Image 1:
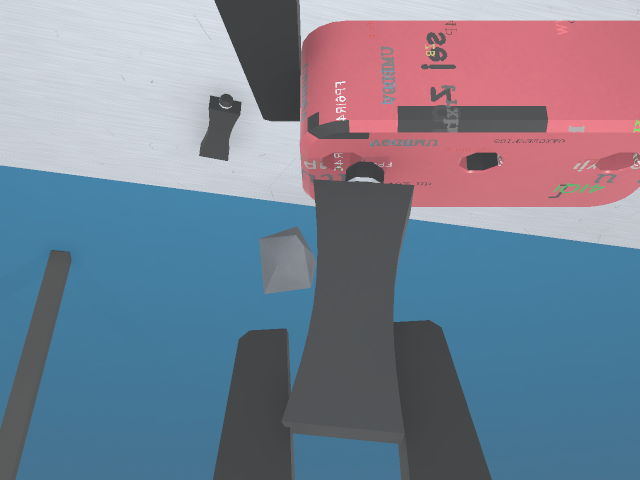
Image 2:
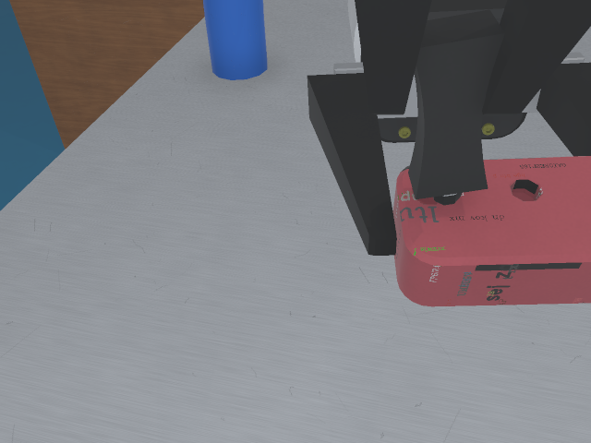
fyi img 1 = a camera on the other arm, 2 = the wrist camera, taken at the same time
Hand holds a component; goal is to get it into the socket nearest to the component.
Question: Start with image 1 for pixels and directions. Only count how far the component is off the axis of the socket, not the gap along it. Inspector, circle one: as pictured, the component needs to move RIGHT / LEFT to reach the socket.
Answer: Left
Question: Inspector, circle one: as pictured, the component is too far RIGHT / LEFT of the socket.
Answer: Right
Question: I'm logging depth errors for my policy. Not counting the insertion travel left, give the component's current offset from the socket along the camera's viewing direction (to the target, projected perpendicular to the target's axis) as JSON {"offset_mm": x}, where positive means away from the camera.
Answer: {"offset_mm": 2}
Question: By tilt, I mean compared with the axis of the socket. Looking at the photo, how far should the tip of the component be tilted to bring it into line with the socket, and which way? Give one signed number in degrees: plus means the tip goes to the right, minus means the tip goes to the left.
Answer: -6°
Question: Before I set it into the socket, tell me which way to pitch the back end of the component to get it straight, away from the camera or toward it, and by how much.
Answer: Away from the camera by 7°
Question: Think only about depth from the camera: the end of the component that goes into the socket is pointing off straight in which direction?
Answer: Away from the camera
